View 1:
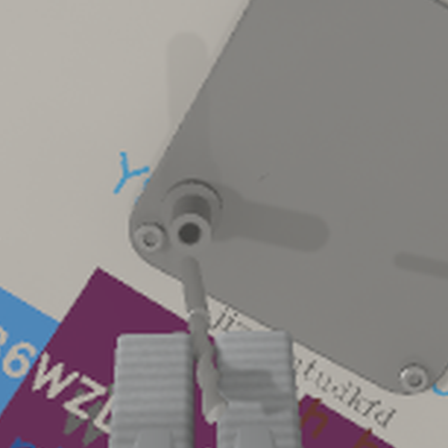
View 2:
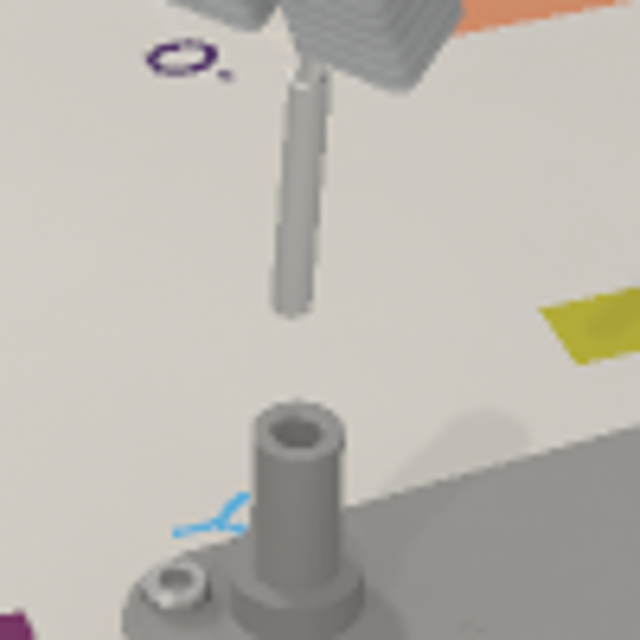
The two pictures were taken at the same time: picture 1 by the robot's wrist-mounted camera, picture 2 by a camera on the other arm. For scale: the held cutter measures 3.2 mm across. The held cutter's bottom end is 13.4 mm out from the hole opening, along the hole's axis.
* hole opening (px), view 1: (190, 234)
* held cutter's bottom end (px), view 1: (189, 265)
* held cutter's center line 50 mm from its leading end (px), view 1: (215, 405)
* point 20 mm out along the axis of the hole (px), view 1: (187, 270)
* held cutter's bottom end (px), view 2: (290, 307)
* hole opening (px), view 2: (298, 430)
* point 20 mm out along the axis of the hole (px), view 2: (301, 230)
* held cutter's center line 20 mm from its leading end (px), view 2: (307, 109)
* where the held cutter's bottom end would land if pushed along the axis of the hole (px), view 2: (289, 439)
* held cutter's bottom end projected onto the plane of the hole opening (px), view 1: (190, 241)
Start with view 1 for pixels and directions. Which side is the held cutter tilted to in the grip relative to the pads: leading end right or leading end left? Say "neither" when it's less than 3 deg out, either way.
left
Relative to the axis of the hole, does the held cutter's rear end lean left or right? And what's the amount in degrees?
right, 4.9 deg
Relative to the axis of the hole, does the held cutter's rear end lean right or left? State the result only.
right
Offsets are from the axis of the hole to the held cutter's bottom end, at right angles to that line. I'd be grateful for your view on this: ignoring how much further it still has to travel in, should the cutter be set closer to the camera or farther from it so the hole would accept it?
closer
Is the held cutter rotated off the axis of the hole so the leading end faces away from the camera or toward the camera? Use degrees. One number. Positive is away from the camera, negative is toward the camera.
-1.2
